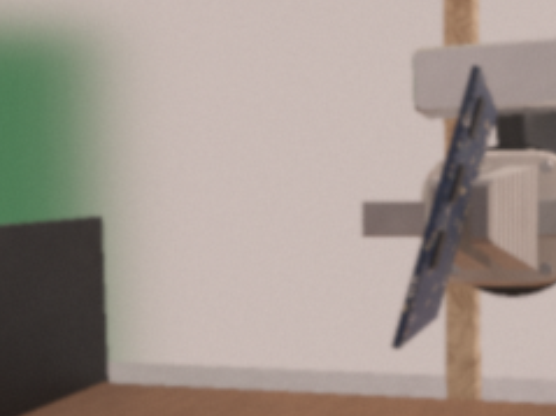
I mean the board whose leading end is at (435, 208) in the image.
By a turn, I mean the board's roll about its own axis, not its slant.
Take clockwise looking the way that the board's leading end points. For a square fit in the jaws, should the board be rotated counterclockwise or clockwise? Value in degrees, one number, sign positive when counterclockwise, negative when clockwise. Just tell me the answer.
-16
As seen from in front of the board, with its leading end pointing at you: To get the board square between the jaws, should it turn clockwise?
no
